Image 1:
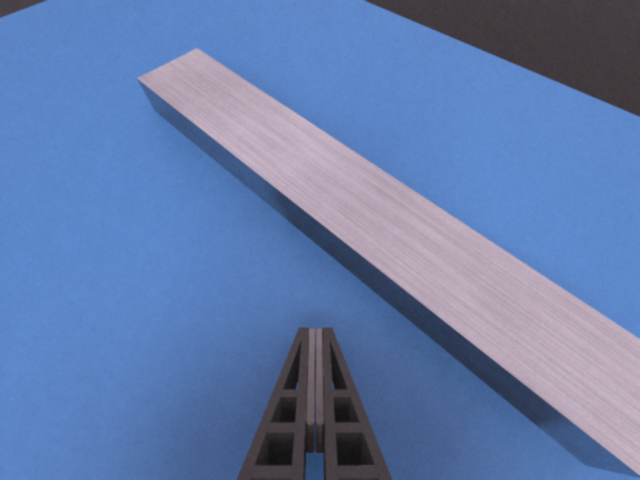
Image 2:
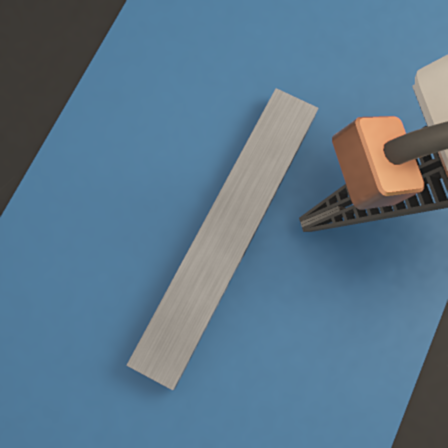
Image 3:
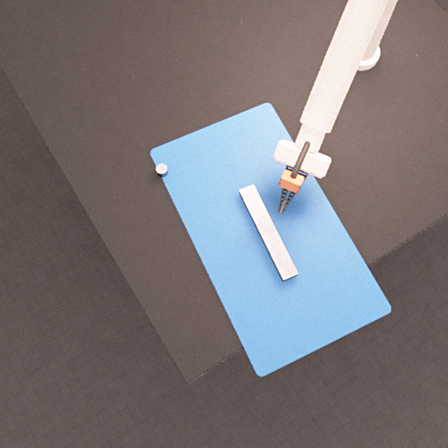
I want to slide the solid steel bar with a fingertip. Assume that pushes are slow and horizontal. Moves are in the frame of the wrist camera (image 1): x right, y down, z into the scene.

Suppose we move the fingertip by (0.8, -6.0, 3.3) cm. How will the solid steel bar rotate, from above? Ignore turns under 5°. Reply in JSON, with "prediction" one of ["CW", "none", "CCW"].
{"prediction": "none"}

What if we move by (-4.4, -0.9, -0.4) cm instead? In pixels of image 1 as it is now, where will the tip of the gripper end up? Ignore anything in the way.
(172, 315)

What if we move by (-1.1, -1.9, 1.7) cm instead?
(286, 274)
